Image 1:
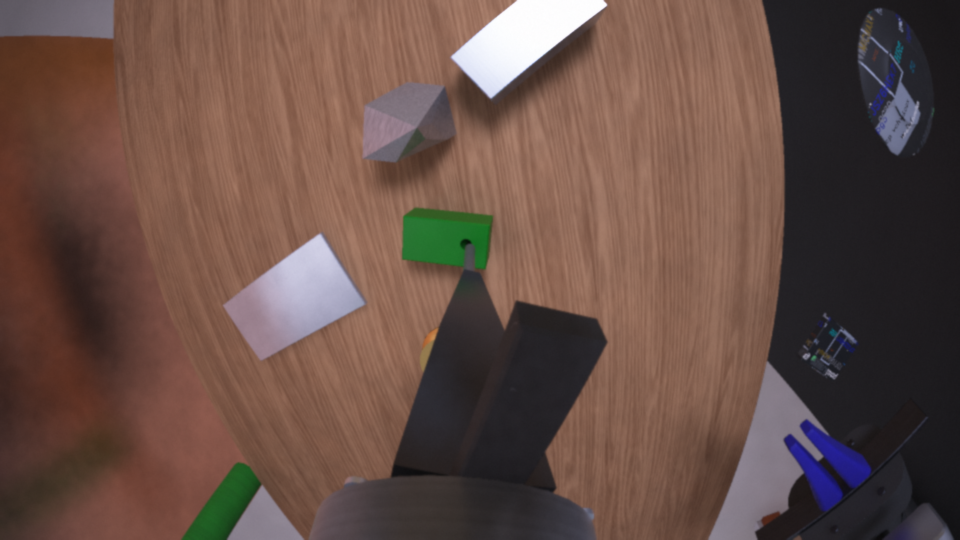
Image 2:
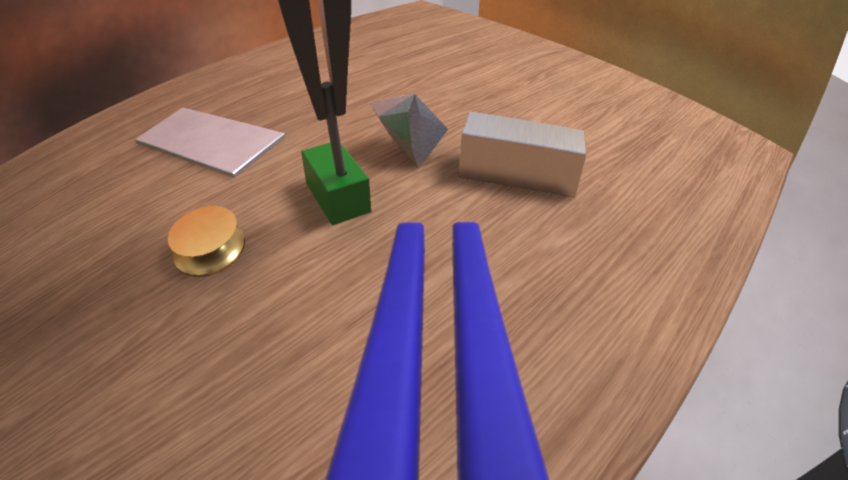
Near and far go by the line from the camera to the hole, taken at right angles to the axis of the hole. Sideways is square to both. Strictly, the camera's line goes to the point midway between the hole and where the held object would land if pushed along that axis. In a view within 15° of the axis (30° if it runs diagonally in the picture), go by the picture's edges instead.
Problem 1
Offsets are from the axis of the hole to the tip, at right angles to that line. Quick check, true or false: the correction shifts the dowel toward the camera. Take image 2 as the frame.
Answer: False

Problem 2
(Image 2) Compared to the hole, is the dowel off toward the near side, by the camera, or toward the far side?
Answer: Toward the near side, 3 mm.

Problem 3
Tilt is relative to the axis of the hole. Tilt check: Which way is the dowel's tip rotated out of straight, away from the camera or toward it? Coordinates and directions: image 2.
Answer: The tip is rotated 8° away from the camera.

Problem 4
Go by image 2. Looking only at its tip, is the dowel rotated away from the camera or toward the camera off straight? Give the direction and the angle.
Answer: Away from the camera, 8°

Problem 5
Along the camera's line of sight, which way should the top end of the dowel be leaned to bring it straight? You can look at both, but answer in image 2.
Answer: Away from the camera

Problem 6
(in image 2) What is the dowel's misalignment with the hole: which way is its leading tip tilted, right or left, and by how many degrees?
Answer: Right, 3 degrees

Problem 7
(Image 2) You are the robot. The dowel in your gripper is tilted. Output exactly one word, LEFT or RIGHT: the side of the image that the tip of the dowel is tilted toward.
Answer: RIGHT
